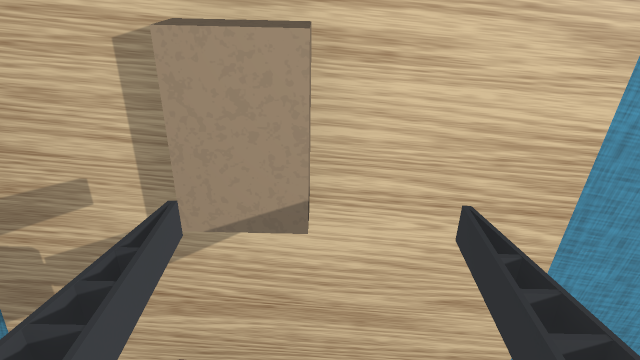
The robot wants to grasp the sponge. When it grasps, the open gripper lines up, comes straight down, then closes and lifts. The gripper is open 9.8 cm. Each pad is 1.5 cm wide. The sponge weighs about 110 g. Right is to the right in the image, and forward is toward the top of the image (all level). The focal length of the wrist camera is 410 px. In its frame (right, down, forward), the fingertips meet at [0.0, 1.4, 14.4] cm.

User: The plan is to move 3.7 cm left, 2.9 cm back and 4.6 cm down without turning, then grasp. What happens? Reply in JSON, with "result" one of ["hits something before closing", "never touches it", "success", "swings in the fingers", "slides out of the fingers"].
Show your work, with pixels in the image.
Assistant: Open fingertips: [143, 218] and [345, 222]
Their height above the table: 1.7 cm
Way in: clear.
The fingers overlap it by 0.9 cm from their tips.
Width at the pads: 5.8 cm
Once gripped, the pads press on it head-on.
Weight: about 110 g
Center of mass: [243, 131], 4.3 cm horizontally from the middle of where it's gripped
The pads can hold that.
Answer: {"result": "success"}
